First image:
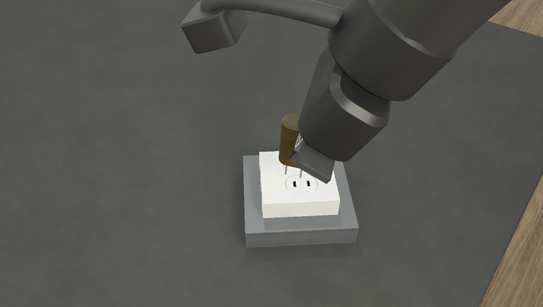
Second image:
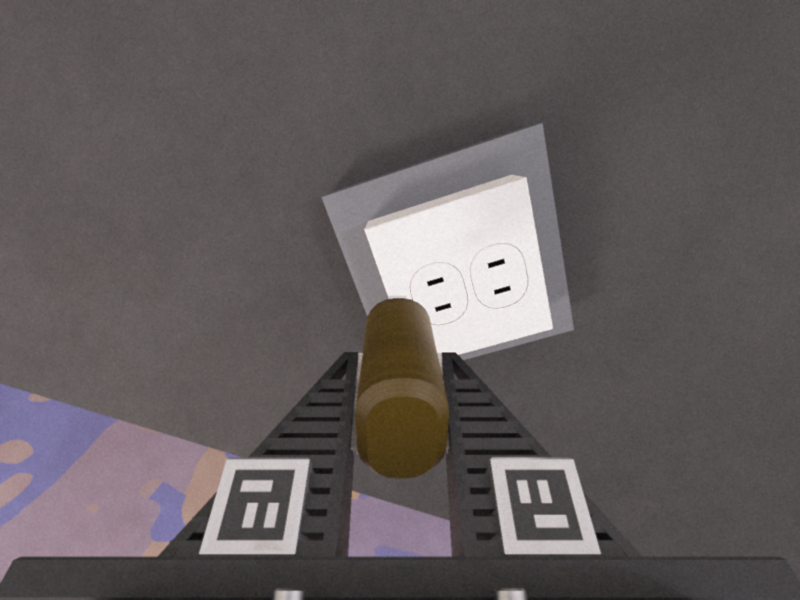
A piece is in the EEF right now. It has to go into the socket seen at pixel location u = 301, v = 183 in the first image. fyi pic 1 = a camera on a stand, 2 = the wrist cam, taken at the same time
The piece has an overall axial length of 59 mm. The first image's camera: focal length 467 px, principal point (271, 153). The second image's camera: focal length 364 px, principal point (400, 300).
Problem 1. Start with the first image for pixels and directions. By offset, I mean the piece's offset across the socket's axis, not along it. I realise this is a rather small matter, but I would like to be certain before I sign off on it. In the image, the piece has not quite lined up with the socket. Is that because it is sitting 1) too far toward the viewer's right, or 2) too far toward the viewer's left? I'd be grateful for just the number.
2
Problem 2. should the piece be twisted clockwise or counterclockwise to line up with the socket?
counterclockwise
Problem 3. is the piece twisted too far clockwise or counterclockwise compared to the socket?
clockwise
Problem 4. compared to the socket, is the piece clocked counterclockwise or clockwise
clockwise
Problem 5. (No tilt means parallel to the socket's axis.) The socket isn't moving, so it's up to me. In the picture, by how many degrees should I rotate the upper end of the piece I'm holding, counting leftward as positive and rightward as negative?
3°
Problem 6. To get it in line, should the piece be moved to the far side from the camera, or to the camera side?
To the far side from the camera, 17.4 mm.
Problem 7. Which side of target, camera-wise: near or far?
Near.
